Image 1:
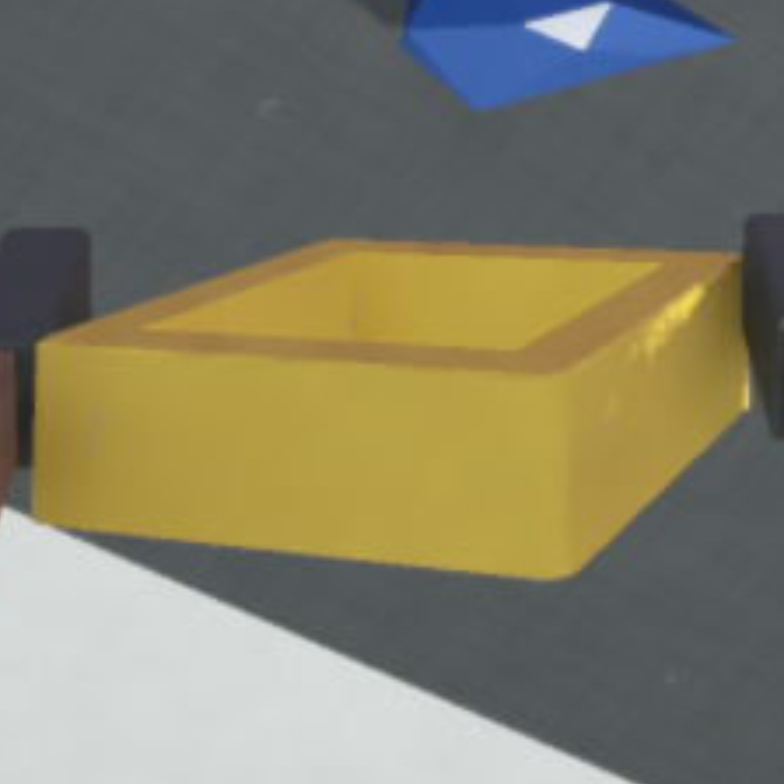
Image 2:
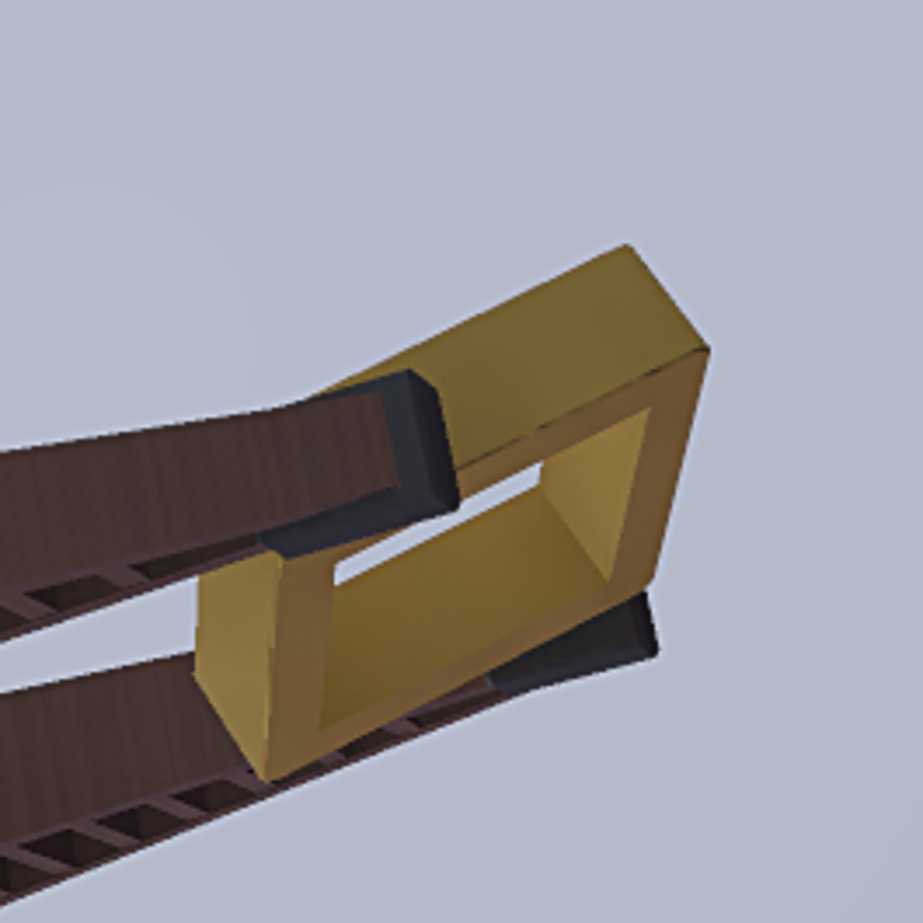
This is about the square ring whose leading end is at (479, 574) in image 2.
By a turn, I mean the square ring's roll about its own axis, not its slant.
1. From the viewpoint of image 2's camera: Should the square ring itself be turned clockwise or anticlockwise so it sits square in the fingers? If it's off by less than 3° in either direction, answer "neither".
anticlockwise

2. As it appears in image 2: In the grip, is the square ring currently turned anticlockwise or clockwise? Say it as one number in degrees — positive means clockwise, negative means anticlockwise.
27
